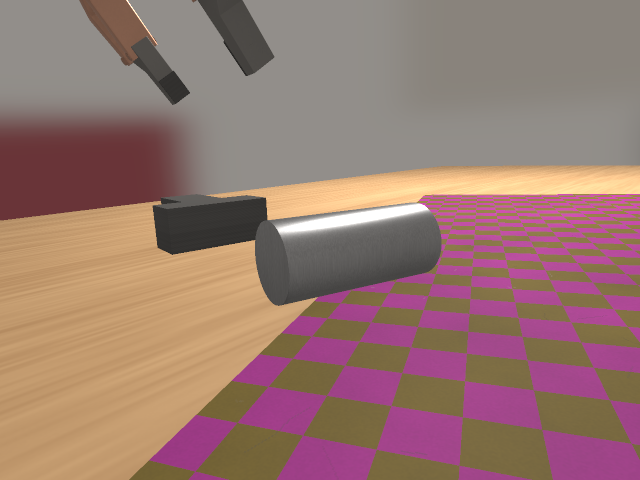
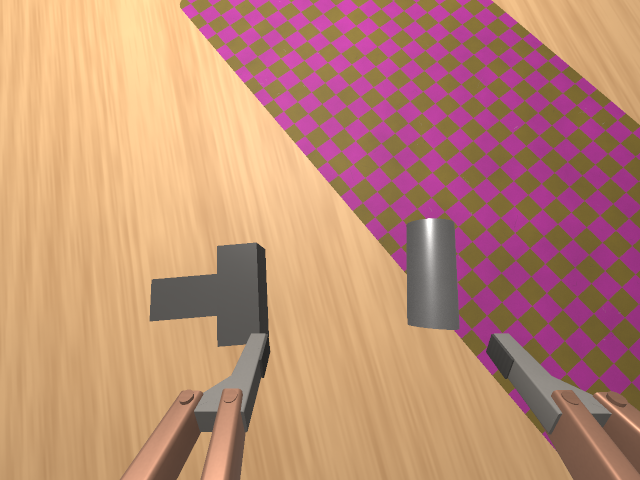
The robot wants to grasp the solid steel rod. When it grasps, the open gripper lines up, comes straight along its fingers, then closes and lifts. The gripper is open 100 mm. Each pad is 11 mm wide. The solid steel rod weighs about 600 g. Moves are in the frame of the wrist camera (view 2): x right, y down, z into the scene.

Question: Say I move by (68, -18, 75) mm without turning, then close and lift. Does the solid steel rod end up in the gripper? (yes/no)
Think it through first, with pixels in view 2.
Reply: Open fingertips: (379, 279) and (514, 278)
Their height above the table: 23 mm
Way in: clear.
The fingers overlap it by 19 mm from their tips.
Width at the pads: 34 mm
Once gripped, the pads press on it about 5° from head-on.
Weight: about 600 g
Center of mass: (431, 273)
The pads can hold that.
Answer: yes

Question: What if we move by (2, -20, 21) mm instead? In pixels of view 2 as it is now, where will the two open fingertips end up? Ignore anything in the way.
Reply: (280, 290) and (467, 290)

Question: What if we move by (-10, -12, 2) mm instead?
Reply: (249, 315) and (464, 315)
